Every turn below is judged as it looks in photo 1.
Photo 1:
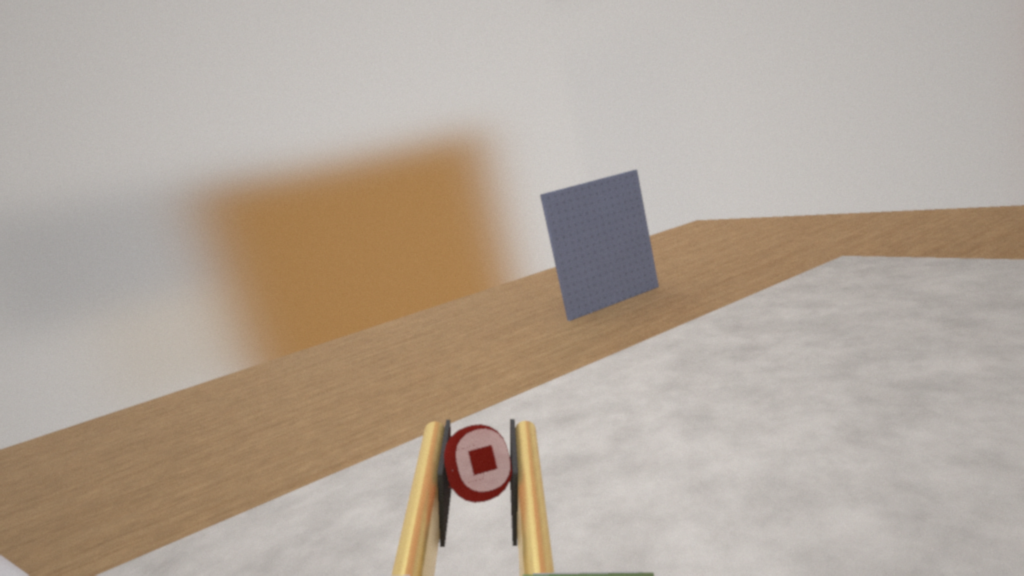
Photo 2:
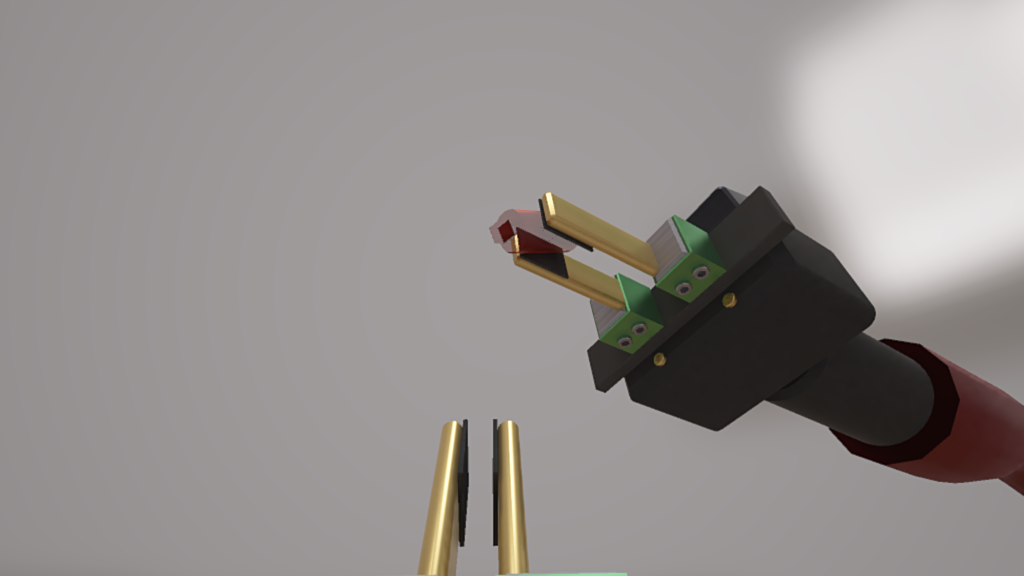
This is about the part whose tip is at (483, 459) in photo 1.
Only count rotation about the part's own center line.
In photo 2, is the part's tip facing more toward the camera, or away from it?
Toward
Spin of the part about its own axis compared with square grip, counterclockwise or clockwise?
Counterclockwise
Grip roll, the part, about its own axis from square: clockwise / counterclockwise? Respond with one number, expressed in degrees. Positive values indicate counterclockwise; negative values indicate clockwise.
14
